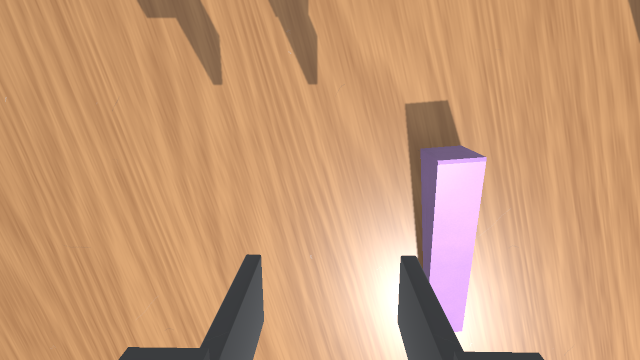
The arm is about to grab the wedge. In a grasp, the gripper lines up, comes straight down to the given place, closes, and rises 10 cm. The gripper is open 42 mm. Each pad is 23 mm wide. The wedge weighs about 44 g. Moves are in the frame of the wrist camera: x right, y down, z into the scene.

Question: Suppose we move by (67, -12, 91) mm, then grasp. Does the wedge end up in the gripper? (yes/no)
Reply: yes

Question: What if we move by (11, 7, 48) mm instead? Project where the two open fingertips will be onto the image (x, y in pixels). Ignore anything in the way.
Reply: (304, 271) and (400, 272)

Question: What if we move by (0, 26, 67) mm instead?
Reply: (283, 303) and (370, 304)

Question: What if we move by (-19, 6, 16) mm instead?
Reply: (216, 291) and (335, 292)

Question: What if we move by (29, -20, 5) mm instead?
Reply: (354, 223) and (485, 223)
